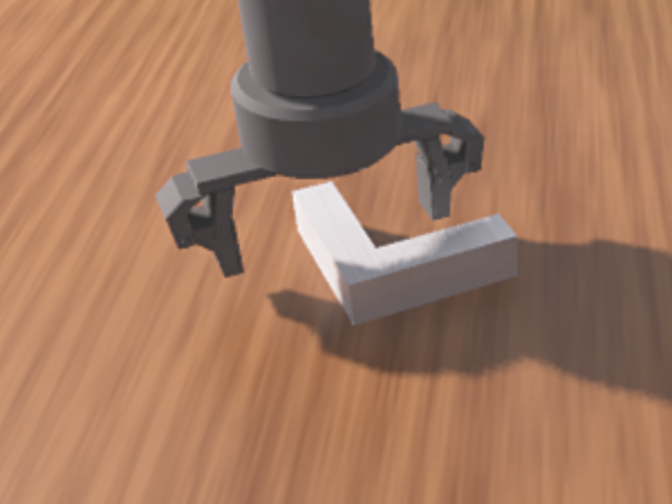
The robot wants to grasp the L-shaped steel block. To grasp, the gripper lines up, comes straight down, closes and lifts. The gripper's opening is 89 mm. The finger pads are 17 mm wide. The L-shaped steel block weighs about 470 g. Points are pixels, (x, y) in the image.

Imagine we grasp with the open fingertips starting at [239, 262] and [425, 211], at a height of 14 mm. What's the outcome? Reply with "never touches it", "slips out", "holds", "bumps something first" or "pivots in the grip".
holds
